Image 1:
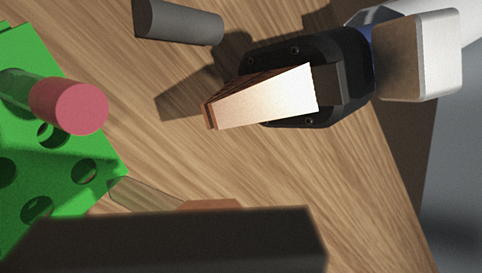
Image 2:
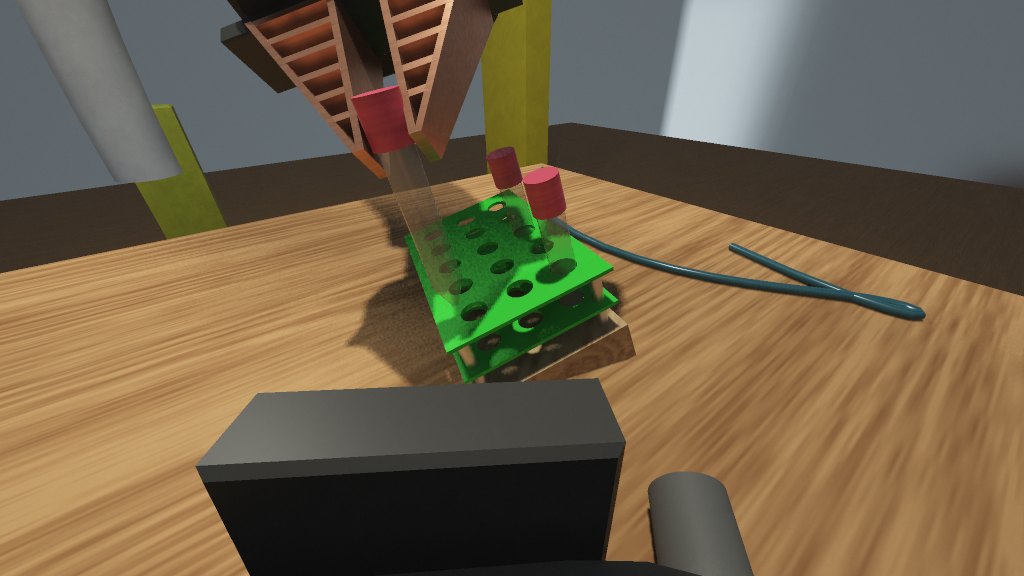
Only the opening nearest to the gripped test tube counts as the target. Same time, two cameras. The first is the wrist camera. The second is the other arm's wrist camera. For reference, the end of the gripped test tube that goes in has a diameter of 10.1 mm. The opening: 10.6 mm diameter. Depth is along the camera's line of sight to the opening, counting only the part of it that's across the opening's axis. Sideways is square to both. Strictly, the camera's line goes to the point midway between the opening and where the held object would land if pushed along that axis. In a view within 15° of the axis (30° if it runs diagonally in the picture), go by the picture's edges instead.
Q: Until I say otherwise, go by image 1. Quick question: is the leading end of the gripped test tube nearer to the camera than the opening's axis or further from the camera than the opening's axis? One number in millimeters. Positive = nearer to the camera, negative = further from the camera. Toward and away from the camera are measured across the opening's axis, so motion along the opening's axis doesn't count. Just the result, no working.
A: -5.3

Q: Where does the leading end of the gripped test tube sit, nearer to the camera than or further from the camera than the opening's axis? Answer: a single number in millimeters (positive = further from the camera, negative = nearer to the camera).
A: +5.3

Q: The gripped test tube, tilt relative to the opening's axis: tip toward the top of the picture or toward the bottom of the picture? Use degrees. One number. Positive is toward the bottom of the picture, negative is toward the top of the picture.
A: +0.9

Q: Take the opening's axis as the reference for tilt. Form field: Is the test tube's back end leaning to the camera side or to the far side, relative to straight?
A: The back end leans 5.2° to the camera side.

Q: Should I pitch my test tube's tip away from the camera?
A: No.
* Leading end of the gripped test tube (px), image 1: (108, 182)
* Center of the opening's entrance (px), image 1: (85, 171)
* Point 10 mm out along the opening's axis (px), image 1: (100, 179)
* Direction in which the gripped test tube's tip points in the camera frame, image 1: [-0.80, -0.18, 0.58]
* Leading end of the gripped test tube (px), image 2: (455, 303)
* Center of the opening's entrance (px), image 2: (474, 311)
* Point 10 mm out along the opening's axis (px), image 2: (464, 290)
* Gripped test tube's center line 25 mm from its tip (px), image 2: (431, 241)
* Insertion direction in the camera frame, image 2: [0.28, 0.75, 0.60]
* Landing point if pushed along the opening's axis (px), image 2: (463, 320)
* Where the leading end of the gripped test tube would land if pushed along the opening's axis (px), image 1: (96, 175)
